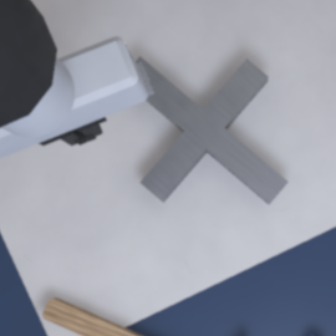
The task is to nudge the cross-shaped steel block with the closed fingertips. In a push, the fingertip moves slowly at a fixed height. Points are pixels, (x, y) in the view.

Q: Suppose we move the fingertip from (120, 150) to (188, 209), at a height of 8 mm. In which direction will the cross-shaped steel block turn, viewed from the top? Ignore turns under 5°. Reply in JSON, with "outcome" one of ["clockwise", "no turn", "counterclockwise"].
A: {"outcome": "counterclockwise"}
